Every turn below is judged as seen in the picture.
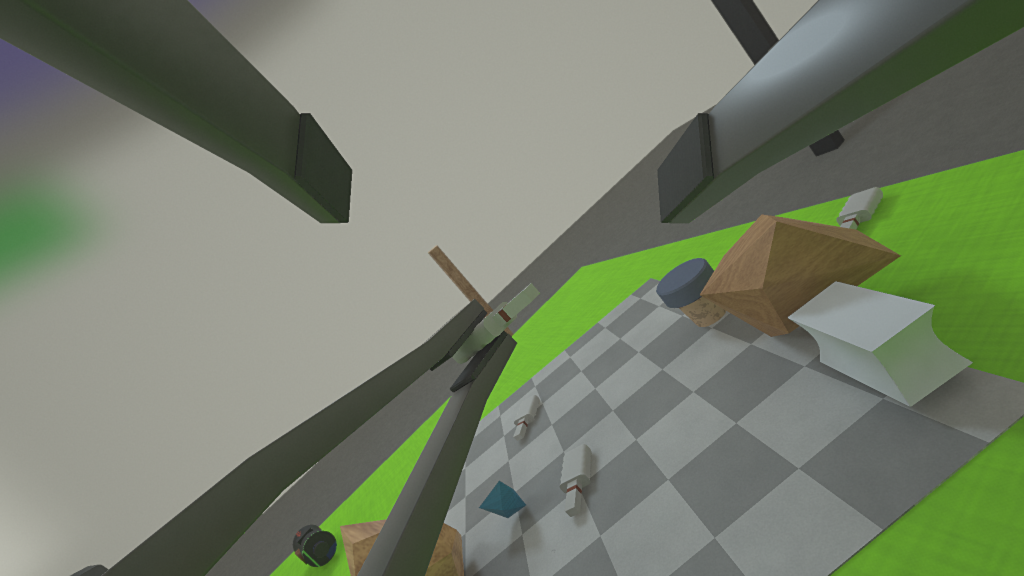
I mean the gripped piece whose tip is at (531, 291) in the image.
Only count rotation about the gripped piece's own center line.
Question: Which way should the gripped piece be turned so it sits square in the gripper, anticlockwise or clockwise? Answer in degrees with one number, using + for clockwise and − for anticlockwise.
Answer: -6
